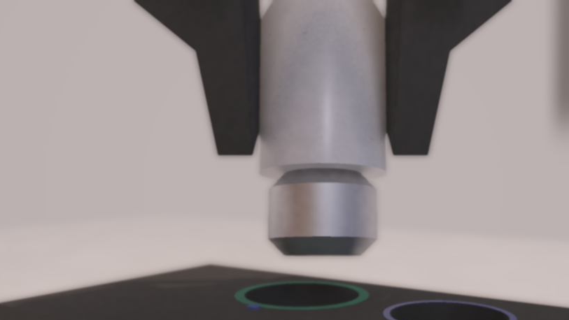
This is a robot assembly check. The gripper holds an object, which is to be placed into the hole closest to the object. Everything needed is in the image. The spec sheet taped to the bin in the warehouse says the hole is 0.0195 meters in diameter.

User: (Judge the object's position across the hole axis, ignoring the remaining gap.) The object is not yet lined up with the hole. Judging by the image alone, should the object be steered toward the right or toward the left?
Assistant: Toward the left
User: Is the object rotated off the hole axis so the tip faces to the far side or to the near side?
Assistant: Near side
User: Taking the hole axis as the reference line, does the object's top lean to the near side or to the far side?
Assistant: Far side
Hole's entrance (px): (302, 294)
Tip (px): (322, 256)
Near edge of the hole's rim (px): (300, 307)
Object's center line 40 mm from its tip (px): (322, 30)
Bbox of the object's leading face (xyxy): [283, 255, 361, 256]
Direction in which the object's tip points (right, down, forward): [0.00, 0.99, -0.14]
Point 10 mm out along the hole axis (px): (302, 235)
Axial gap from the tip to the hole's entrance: 6.5 mm
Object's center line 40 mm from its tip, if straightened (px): (322, 17)
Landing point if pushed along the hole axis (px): (322, 294)
